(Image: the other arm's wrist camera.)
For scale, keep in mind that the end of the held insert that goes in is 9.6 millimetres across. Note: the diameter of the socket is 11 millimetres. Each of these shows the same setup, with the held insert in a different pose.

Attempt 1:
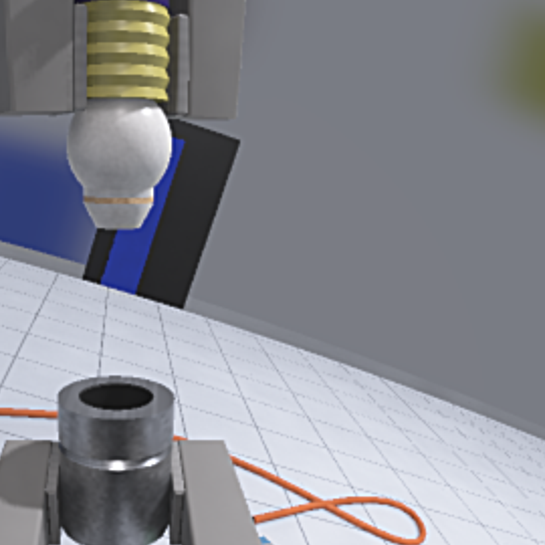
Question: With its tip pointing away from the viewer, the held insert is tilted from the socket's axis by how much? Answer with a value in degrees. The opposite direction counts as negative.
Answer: 0
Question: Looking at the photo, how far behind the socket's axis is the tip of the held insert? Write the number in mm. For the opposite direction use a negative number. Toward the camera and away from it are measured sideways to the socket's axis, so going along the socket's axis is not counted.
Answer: 0.0
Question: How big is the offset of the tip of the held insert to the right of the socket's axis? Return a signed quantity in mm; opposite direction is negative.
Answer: 0.0
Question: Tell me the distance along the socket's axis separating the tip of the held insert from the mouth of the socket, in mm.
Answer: 25.8 mm

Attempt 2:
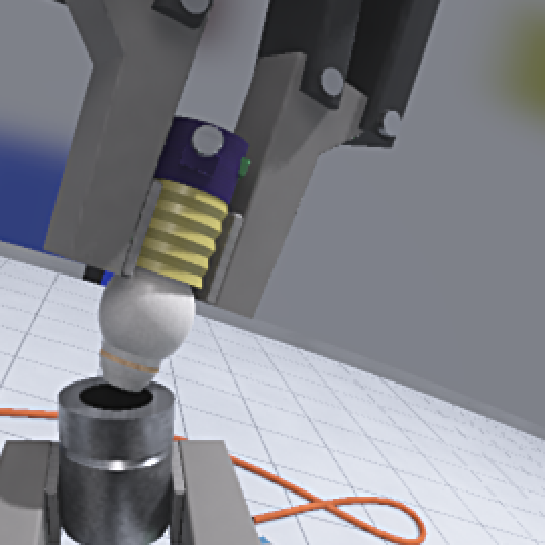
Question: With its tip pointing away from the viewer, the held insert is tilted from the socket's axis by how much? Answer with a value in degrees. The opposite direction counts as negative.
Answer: -9
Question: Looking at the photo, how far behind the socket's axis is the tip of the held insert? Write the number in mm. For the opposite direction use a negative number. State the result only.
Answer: +1.9
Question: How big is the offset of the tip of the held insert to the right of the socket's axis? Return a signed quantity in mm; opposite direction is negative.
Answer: +0.8
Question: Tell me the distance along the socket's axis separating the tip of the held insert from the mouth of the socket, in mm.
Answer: 1.2 mm

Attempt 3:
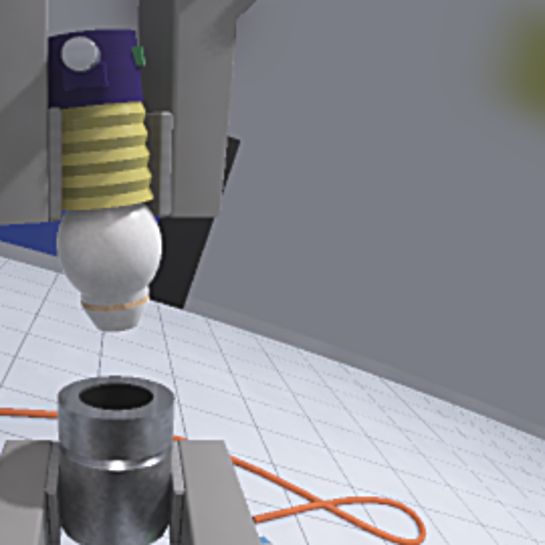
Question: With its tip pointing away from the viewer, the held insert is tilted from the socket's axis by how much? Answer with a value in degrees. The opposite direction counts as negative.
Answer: +3
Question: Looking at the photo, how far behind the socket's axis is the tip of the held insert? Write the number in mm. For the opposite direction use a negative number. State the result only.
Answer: -1.5
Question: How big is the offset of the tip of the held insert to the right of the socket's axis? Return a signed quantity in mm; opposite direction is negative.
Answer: +0.1
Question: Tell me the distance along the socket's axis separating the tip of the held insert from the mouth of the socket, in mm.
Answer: 11.6 mm

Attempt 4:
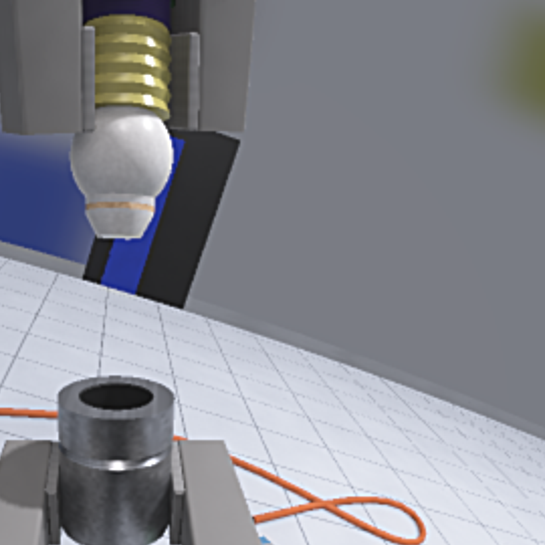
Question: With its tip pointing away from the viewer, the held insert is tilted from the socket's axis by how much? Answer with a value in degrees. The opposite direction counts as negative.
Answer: -12
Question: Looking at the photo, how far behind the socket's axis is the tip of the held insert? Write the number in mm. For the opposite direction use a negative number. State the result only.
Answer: -0.3
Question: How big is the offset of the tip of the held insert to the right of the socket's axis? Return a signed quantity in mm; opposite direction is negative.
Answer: +0.1
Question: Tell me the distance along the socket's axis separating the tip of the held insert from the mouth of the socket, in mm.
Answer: 24.3 mm

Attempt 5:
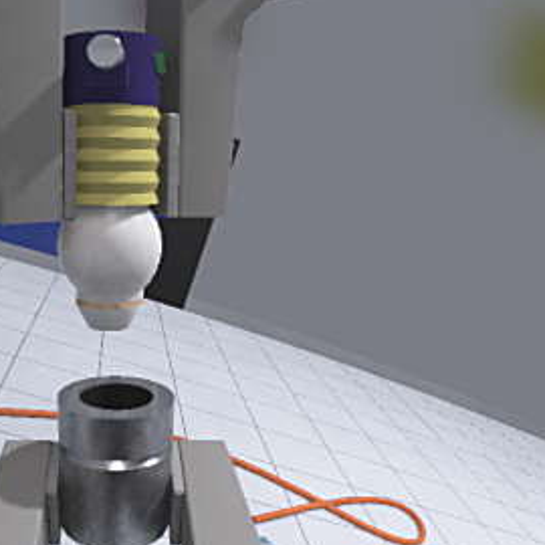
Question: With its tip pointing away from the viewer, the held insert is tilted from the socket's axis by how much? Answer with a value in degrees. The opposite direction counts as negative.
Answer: 0
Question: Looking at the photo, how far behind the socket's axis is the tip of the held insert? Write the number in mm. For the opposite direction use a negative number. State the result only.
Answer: -1.3
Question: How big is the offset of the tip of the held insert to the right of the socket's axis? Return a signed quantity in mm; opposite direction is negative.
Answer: -1.2
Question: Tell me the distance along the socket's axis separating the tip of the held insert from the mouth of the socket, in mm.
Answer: 11.4 mm

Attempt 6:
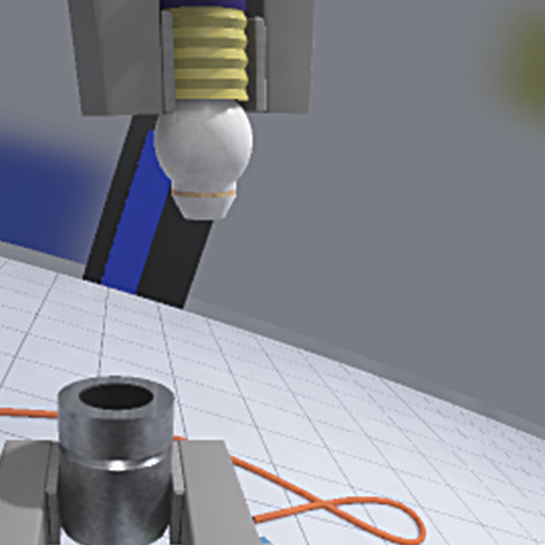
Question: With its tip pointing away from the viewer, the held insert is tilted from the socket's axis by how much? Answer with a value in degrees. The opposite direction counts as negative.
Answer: +5
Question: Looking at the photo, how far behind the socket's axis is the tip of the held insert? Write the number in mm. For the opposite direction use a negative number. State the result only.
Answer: +7.9
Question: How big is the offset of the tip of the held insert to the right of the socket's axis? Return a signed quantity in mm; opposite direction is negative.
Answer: +12.6
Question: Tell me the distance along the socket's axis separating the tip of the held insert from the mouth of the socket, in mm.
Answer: 26.8 mm

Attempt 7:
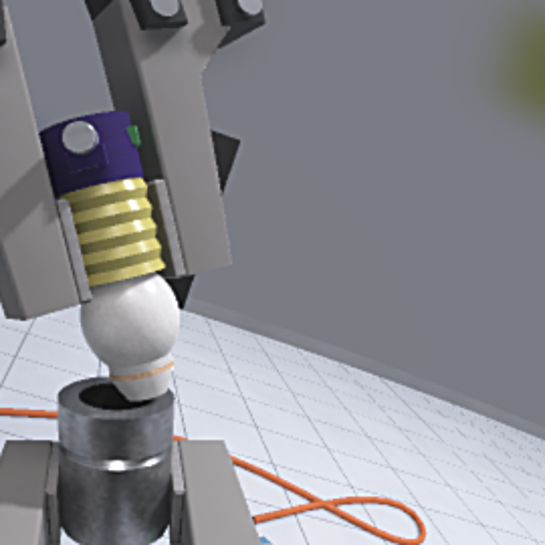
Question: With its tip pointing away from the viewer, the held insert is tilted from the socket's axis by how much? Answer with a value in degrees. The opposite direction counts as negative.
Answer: -7
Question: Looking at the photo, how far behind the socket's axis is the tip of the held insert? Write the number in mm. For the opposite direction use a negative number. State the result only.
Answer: -1.4
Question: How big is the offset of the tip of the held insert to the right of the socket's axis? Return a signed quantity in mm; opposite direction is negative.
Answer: +4.7
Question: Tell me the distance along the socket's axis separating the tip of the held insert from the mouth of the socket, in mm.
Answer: 1.0 mm

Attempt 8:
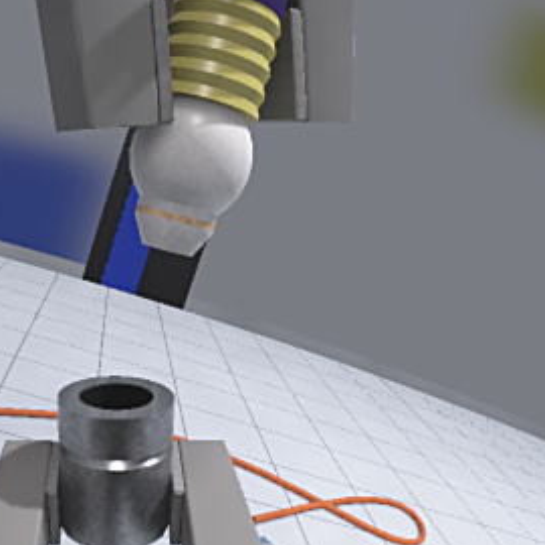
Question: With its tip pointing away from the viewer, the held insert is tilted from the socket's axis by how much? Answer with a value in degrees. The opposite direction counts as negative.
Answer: -6
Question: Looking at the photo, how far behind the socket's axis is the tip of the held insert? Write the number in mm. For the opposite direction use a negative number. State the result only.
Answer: -14.1
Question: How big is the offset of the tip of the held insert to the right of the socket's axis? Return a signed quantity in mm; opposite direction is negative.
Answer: +6.5
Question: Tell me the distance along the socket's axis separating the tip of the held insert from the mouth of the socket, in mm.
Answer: 24.7 mm
